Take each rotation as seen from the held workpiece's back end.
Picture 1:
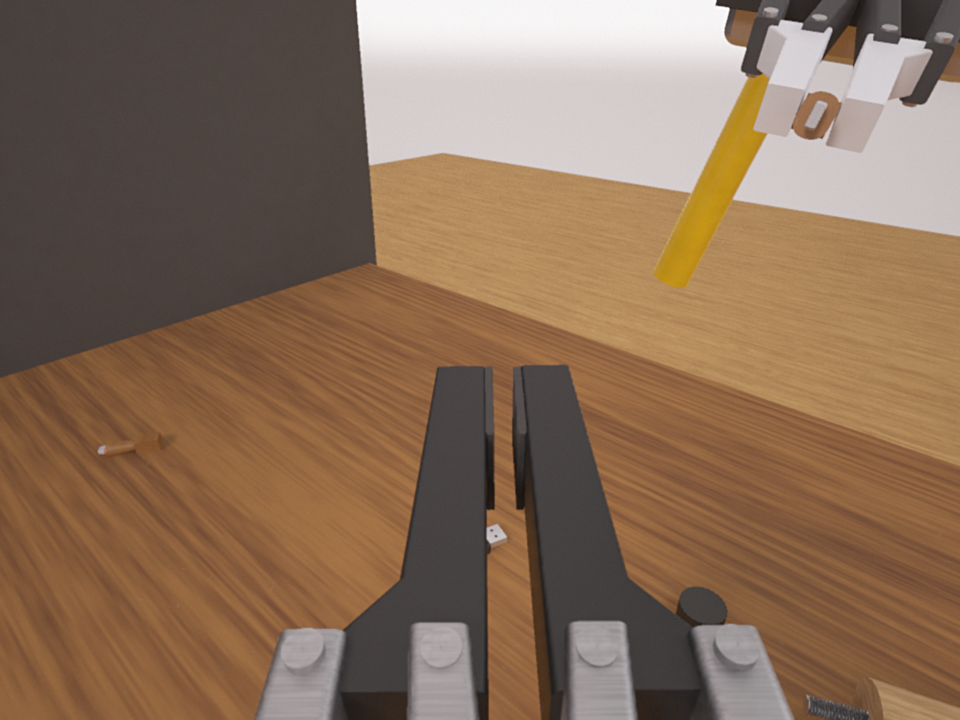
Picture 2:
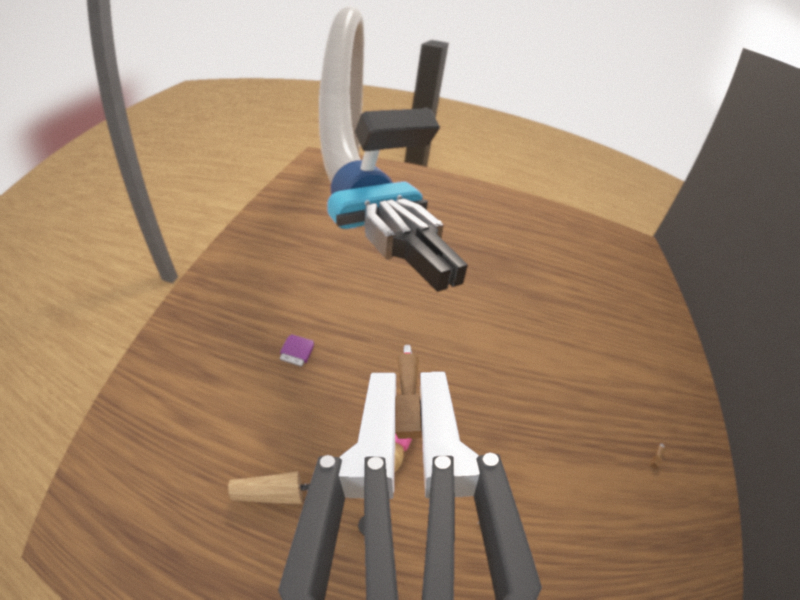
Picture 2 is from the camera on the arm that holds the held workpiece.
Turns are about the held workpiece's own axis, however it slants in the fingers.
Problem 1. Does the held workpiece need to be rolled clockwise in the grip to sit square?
Yes

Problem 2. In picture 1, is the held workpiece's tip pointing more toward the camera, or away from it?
Toward
